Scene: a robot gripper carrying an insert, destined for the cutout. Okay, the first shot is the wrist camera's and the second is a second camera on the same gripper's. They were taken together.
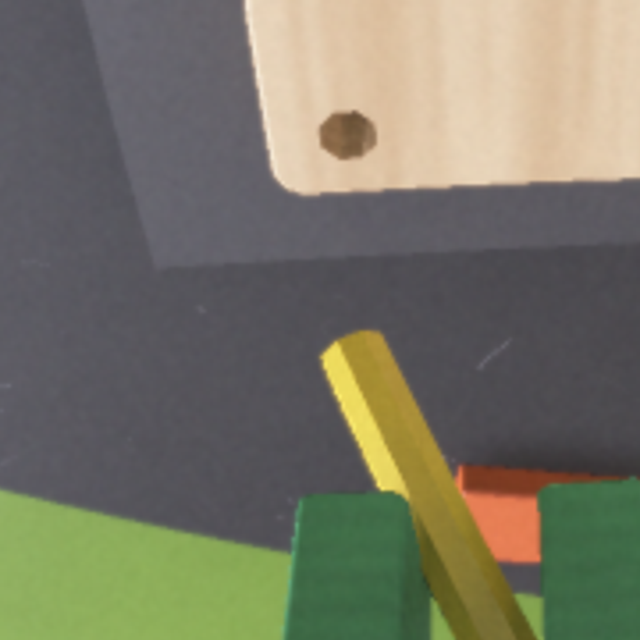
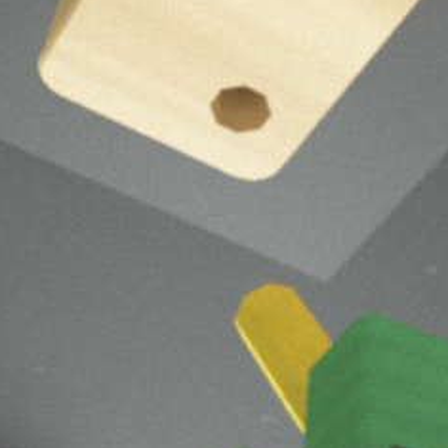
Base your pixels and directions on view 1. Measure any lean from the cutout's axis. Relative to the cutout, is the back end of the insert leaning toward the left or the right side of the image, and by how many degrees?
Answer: Toward the right side, 25 degrees
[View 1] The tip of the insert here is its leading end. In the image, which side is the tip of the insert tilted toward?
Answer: Left
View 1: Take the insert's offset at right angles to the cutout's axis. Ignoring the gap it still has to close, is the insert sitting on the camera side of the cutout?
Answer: No
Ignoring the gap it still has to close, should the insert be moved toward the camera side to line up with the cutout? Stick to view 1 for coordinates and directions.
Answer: Yes
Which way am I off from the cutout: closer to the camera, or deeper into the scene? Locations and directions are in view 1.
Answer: Deeper into the scene.
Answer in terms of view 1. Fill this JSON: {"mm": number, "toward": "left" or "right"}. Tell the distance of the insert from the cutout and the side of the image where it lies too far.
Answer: {"mm": 2.6, "toward": "right"}
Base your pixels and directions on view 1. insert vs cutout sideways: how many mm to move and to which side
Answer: 2.6 mm, left
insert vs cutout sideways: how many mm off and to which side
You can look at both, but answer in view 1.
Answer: 2.6 mm, right
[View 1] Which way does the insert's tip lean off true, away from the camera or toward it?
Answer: Toward
